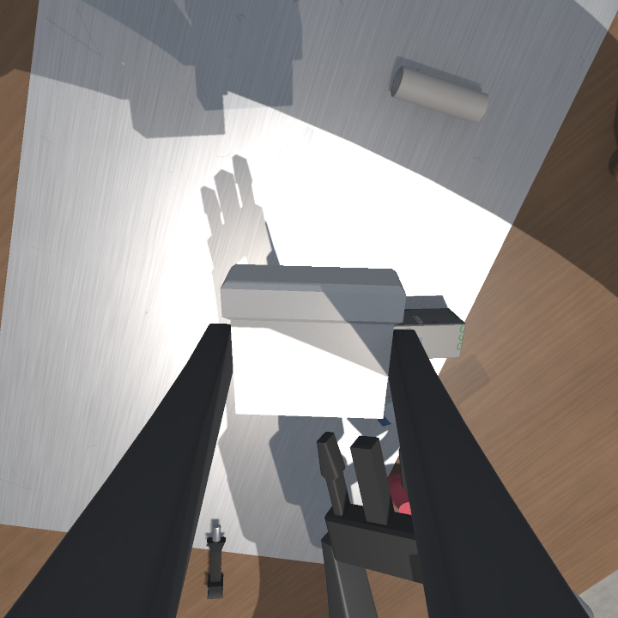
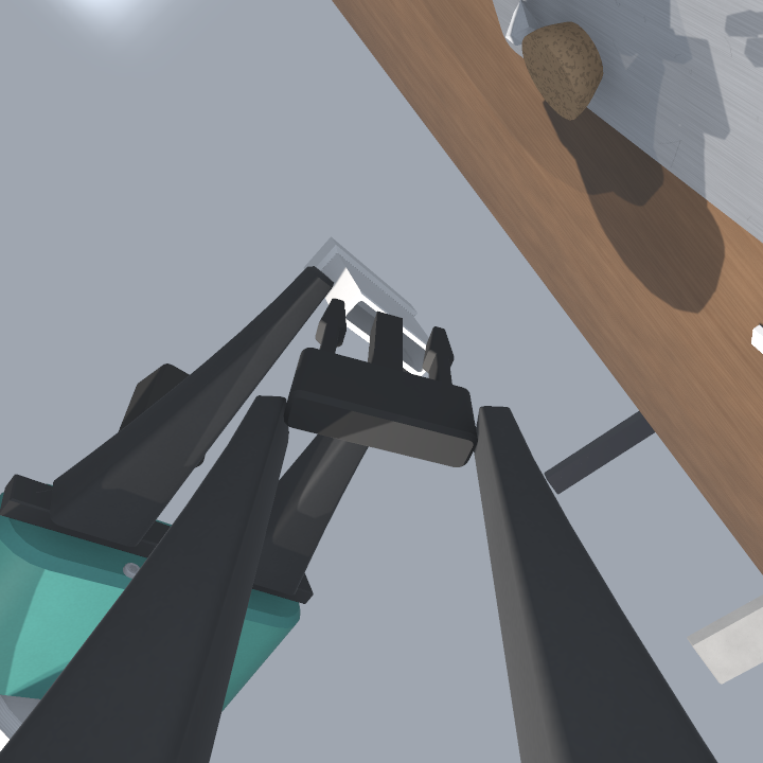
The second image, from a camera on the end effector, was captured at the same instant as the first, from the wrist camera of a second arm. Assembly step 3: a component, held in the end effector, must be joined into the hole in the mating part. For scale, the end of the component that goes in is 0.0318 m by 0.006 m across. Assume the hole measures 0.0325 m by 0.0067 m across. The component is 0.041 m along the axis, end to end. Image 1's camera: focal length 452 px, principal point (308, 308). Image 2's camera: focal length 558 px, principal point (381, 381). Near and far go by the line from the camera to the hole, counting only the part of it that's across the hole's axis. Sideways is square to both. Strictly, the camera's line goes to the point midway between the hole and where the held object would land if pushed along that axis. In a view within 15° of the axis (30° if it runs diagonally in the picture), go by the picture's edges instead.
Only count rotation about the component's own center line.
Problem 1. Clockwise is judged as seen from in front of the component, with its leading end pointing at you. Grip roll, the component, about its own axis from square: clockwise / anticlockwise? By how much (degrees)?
15° anticlockwise
